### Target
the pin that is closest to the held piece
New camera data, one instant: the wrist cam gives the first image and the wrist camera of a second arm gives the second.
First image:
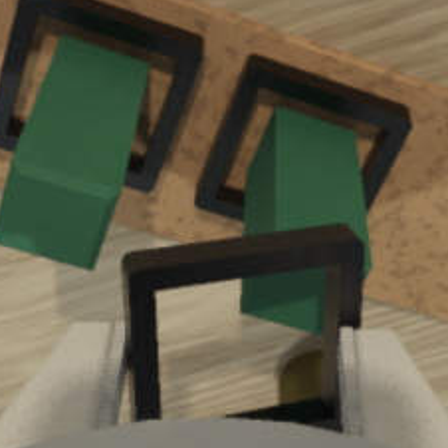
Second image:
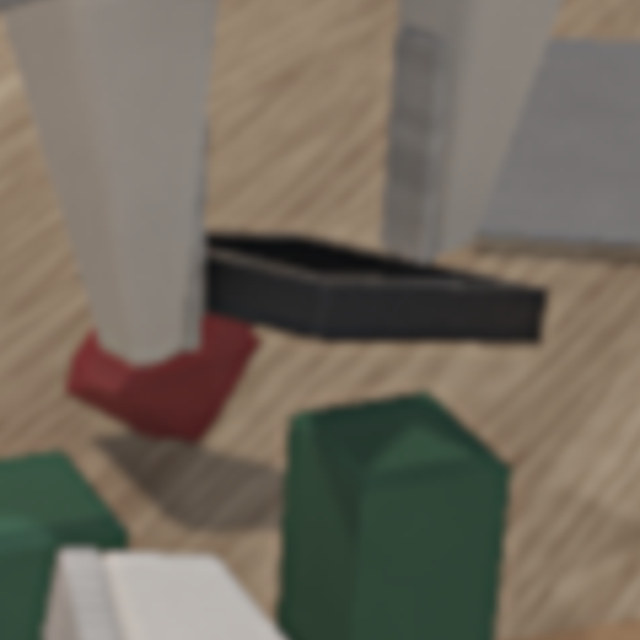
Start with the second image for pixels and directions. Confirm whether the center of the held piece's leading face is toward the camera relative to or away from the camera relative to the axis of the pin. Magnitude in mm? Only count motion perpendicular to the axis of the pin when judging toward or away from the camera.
toward, 4.9 mm
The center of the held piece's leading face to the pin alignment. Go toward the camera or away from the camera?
away
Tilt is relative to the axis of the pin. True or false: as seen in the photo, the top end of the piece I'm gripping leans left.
False
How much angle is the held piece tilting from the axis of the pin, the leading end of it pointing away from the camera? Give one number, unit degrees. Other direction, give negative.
-20
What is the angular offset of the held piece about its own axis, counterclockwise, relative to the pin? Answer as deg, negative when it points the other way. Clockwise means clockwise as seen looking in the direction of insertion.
18
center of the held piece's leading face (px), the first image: (239, 338)
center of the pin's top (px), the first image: (305, 295)
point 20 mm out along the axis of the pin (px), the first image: (308, 380)
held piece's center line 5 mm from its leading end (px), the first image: (249, 355)
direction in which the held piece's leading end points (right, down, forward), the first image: [-0.32, -0.40, 0.86]
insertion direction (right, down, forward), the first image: [-0.01, -0.57, 0.82]
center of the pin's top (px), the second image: (399, 429)
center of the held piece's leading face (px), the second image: (305, 312)
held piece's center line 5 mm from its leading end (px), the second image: (312, 265)
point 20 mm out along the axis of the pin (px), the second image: (412, 264)
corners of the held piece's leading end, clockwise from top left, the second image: (69, 277), (298, 285), (549, 347), (312, 343)
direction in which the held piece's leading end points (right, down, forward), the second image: [-0.12, 0.99, 0.10]
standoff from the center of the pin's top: 15.8 mm
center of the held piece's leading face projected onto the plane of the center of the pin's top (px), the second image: (296, 441)
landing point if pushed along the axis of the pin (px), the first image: (242, 273)
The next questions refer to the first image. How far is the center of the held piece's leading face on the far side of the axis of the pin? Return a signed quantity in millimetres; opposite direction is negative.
-4.9
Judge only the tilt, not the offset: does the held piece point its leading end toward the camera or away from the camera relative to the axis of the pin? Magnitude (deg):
away, 10 degrees
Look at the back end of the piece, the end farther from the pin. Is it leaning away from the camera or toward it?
Toward it
